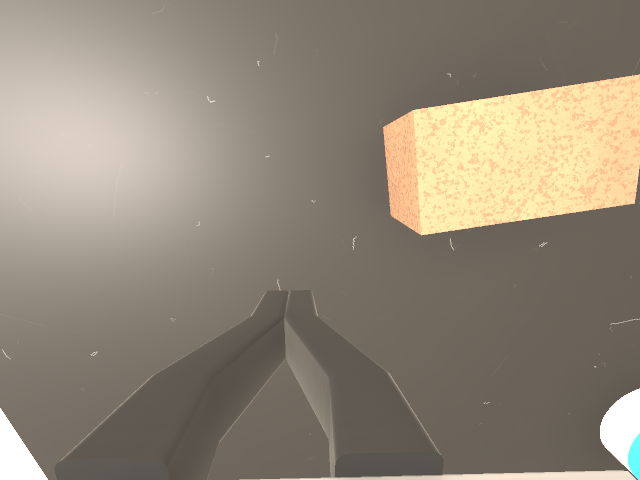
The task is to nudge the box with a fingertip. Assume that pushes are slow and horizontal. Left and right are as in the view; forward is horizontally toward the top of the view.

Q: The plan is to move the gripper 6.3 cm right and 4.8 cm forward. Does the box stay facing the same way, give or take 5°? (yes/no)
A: yes

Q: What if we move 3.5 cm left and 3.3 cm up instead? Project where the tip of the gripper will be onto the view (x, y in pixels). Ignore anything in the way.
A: (149, 372)
